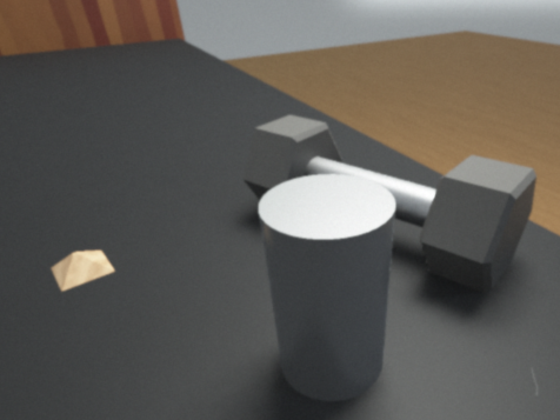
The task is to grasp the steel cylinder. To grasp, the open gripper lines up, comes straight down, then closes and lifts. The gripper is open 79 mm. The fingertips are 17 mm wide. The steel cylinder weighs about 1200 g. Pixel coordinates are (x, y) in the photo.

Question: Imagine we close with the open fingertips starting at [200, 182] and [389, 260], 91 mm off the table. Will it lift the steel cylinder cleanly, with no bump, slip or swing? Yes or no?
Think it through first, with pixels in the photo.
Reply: Way in: clear.
Between the pads: nothing. They close 8 mm short of it.
Answer: No
